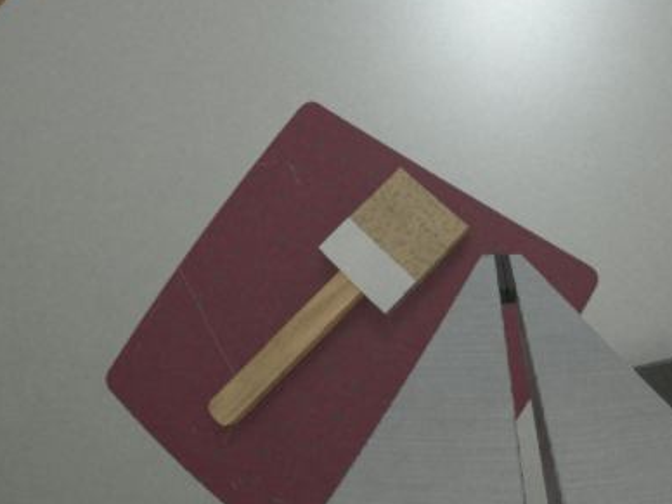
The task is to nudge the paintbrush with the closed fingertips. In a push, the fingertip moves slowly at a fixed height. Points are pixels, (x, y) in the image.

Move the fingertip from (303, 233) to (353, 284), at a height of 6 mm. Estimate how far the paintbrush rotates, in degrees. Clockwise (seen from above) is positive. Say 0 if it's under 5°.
0
